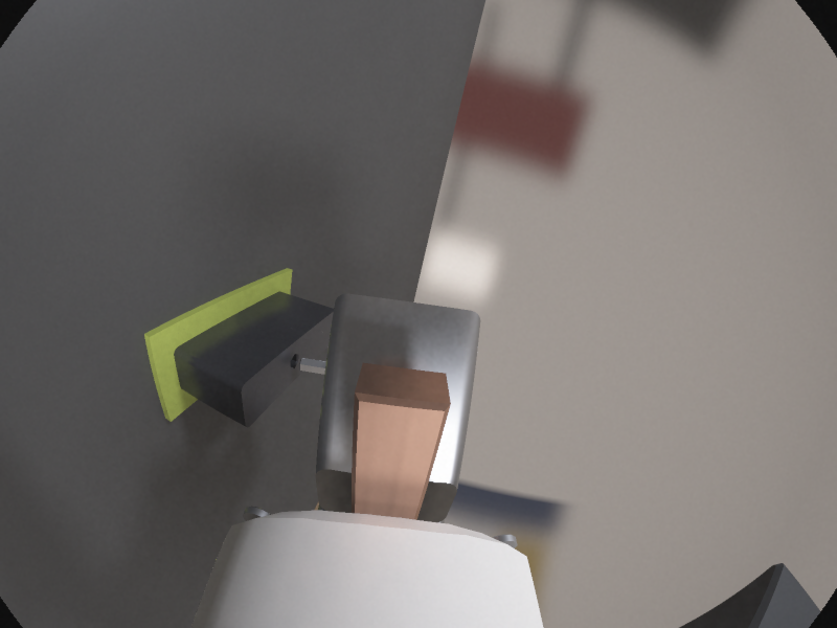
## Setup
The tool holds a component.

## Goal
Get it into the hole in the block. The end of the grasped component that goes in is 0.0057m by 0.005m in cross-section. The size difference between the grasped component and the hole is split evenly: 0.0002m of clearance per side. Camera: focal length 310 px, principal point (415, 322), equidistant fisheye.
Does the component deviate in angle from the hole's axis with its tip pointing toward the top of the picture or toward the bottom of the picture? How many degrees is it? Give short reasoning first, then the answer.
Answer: Tip at (301, 364)
10 mm back along its center line: (325, 367)
If it were straight, that would be at (323, 372)
The difference has a component of 5.0 px toward the top of the picture
At about 2.53 px/mm, that's 5.0 / 2.53 = 2.0 mm
Its tail end leans asin(2.0 / 10) = 12° that way, so its tip points toward the bottom of the picture
Final answer: Down, 12°

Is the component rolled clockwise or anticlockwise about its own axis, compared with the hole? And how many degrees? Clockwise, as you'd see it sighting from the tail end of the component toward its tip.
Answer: Can't tell exactly from this view: probably between 5° clockwise and 30° anticlockwise. I'd look again from closer, or from another side.

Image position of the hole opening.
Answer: (294, 361)

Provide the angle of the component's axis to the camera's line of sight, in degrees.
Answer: 74°

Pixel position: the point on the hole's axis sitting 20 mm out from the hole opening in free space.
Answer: (338, 378)

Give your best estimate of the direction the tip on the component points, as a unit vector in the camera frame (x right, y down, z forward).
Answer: [-0.99, -0.13, -0.06]

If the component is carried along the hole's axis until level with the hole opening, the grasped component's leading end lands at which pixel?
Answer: (294, 361)

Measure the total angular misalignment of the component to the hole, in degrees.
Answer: 13°
